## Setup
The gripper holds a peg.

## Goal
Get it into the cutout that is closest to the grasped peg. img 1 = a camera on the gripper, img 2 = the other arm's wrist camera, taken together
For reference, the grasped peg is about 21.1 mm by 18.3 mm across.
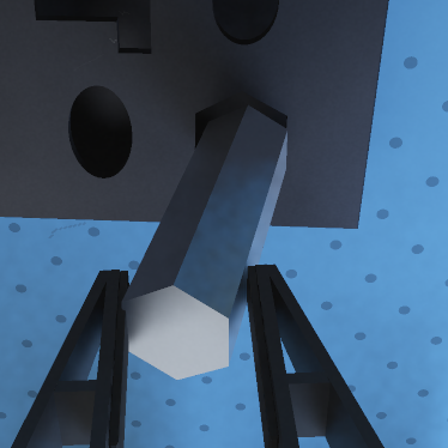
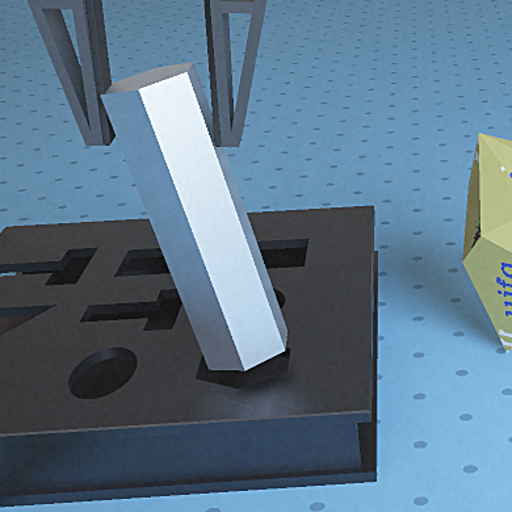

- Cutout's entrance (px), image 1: [240, 137]
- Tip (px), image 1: [247, 145]
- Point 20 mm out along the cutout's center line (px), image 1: [239, 185]
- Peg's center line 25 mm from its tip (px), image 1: [224, 204]
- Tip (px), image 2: [249, 350]
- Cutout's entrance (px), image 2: [244, 363]
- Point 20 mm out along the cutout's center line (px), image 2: [232, 286]
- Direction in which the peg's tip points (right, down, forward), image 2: [0.23, 0.85, 0.47]
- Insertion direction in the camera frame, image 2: [0.04, 0.87, 0.49]
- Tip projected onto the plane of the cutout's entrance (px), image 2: [251, 363]
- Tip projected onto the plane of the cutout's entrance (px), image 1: [247, 138]
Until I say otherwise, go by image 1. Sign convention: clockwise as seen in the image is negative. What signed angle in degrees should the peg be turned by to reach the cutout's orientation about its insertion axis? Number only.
-1.6
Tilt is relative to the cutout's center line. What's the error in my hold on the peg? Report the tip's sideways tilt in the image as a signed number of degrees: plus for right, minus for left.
10.9°
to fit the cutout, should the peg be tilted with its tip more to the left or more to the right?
left
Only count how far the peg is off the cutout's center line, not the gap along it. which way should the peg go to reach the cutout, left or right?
left
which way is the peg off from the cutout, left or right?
right
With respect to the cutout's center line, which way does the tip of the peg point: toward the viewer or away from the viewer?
Away
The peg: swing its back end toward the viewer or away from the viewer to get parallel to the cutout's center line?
Away
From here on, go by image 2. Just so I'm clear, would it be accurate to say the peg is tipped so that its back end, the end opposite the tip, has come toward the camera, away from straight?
No
